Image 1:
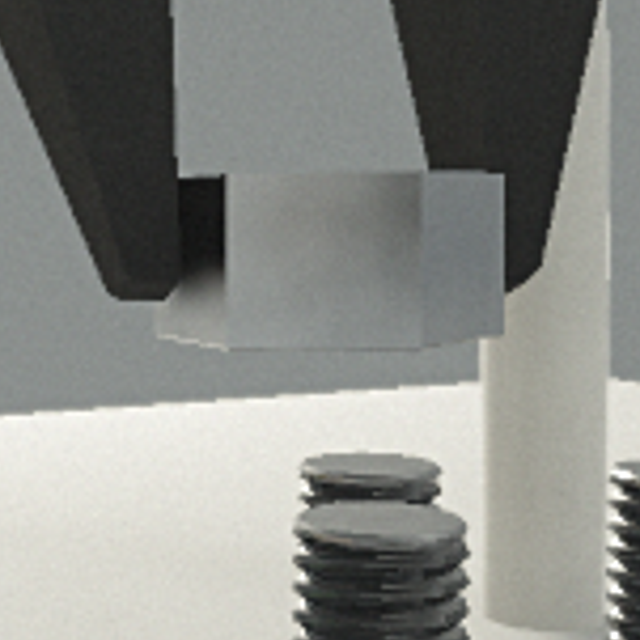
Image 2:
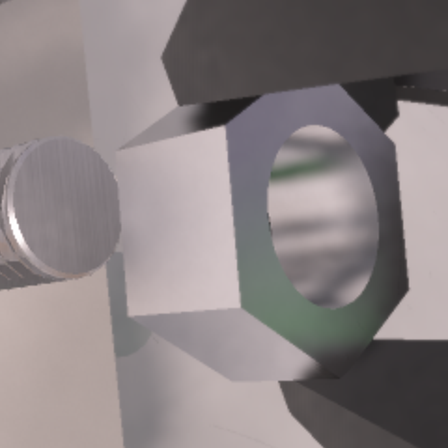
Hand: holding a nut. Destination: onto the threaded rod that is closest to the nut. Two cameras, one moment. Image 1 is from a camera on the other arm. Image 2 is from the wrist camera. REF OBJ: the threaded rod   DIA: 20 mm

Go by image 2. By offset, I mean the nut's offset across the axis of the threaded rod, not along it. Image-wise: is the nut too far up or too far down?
Too far down

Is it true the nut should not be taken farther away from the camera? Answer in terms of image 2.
Yes
